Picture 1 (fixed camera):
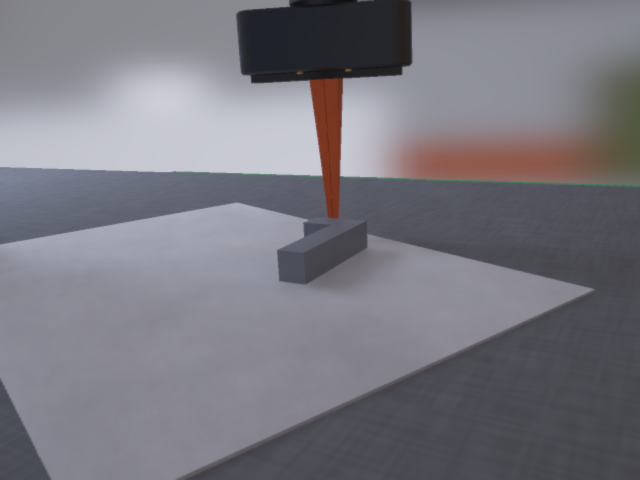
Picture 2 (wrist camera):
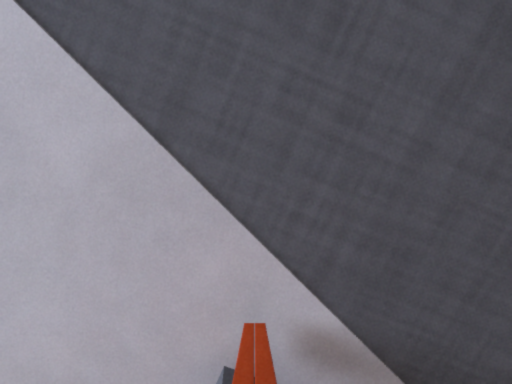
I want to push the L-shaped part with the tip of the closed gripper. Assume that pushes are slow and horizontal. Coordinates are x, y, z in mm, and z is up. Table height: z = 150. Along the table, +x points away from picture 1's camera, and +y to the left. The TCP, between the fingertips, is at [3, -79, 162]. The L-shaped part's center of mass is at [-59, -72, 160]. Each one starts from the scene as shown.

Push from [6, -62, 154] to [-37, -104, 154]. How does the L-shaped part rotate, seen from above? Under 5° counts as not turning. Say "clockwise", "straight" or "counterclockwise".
clockwise

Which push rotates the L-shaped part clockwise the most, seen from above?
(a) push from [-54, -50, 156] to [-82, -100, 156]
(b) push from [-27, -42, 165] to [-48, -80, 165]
(b)

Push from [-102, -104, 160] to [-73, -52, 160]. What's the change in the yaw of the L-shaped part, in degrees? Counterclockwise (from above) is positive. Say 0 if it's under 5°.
-33

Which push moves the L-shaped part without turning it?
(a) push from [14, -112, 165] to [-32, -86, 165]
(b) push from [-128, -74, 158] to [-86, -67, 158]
(a)

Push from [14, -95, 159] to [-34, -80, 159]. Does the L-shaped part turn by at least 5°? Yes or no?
No

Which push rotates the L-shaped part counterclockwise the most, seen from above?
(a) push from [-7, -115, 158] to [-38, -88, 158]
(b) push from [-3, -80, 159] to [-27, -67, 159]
(b)

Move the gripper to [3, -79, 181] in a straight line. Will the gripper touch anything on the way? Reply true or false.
false

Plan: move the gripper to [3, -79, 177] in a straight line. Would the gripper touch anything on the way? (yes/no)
no

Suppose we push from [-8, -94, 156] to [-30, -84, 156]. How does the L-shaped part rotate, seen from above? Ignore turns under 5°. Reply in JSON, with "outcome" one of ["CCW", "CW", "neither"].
{"outcome": "neither"}

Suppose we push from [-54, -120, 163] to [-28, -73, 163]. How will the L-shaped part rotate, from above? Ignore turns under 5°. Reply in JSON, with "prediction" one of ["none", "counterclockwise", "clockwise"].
{"prediction": "counterclockwise"}
